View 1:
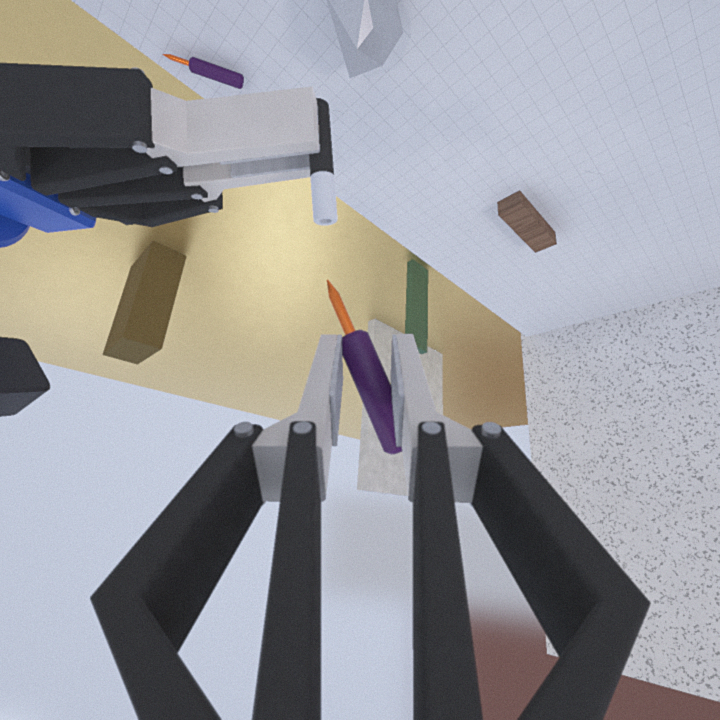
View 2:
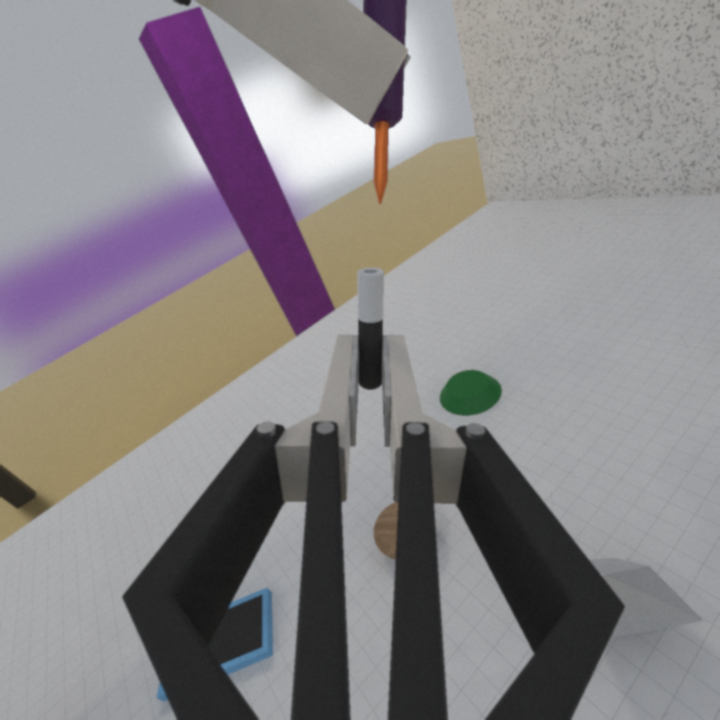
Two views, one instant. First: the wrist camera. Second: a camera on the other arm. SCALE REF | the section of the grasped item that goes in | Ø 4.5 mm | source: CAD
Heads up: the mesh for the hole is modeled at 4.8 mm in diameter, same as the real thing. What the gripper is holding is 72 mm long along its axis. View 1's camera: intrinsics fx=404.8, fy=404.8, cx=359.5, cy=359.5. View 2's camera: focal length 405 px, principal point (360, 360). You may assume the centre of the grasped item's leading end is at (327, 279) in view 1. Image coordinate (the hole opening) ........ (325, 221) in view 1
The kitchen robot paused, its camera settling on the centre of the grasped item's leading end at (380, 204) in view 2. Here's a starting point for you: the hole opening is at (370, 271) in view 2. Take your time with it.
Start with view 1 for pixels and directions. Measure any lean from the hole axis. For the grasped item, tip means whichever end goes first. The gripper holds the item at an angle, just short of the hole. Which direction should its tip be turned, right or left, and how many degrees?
Right, 19 degrees

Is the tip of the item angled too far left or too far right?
Too far left

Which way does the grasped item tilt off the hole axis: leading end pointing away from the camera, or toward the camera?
Away

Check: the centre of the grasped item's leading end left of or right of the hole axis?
Left

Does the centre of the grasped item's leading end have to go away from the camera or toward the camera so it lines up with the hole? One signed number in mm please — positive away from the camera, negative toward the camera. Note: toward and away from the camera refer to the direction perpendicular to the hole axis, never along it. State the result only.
-3.1

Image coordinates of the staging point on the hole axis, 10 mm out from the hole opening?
(327, 246)

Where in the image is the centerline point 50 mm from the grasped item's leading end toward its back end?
(378, 396)

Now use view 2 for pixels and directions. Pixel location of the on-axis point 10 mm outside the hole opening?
(370, 242)

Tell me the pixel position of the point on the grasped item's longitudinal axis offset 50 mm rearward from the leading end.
(384, 27)

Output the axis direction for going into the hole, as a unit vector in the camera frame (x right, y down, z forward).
[0.01, 0.87, 0.49]

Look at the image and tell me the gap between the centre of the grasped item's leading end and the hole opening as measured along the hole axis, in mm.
22.3 mm

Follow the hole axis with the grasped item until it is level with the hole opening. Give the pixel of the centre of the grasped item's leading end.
(379, 272)

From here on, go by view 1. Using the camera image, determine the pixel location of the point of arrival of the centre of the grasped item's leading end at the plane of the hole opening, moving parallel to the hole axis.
(323, 224)

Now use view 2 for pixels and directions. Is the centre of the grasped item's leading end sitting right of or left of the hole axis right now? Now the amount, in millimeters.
Right, 2.9 mm

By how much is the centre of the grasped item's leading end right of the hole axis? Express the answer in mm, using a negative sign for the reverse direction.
2.9
